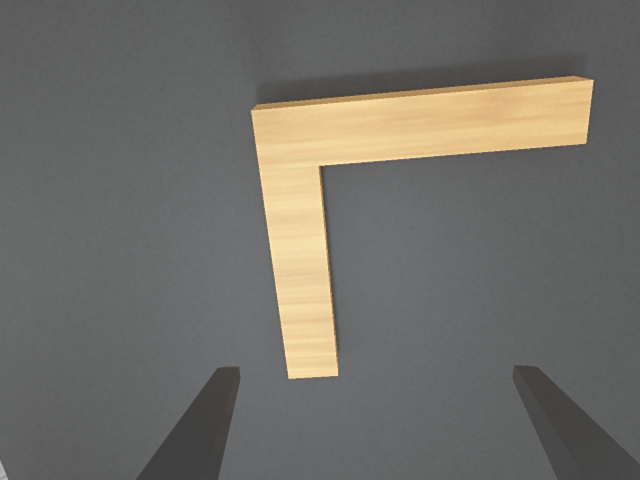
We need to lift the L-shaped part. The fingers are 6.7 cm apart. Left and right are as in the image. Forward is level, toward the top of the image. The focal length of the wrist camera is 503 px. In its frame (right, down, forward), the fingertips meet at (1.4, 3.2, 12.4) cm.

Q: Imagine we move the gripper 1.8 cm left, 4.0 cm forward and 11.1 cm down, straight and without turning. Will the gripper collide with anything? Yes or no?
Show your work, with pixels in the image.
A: Path of the gripper's tip: (375, 371) to (315, 125)
Height above the table: 11.0 cm to -0.1 cm
After 10.2 cm, a finger hits the L-shaped part at (407, 143).
Answer: Yes
